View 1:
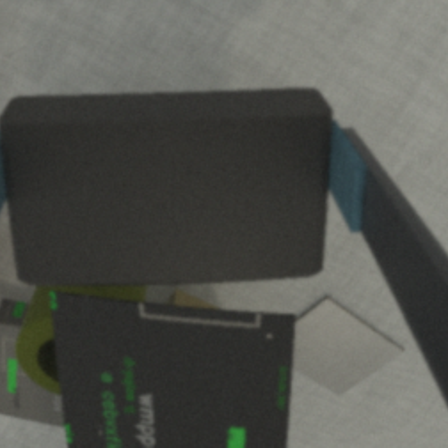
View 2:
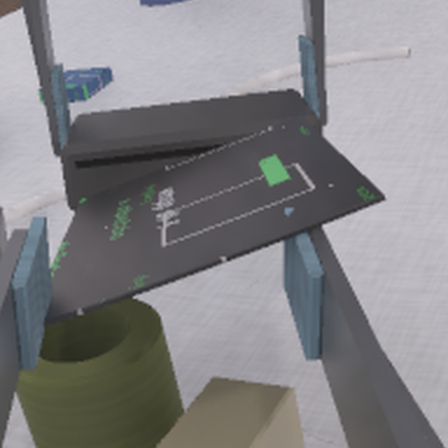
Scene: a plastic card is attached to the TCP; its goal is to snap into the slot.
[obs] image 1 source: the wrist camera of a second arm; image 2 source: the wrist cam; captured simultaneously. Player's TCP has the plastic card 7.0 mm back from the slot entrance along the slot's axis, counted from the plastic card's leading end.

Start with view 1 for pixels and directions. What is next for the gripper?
Tilt the plastic card's rear end 5° away from the camera, pivoting on its leading end. Turn it 14° clockwise, as seen from its rear end. Then push it straight in.
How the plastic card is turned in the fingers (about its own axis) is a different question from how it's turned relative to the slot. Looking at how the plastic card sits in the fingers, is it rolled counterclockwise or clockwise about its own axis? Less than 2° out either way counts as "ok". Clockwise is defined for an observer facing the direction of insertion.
Counterclockwise
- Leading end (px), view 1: (168, 304)
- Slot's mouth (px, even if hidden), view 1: (167, 277)
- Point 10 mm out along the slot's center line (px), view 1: (168, 316)
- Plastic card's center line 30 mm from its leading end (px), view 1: (171, 412)
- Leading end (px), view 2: (191, 159)
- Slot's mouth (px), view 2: (190, 151)
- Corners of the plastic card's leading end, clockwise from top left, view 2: (86, 196), (294, 117), (296, 120), (88, 200)
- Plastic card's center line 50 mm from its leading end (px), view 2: (196, 209)
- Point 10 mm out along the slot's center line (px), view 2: (191, 162)
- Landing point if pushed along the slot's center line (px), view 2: (190, 151)
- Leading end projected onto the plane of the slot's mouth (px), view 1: (167, 278)
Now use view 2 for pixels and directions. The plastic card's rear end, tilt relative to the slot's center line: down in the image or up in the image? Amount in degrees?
Up, 5°
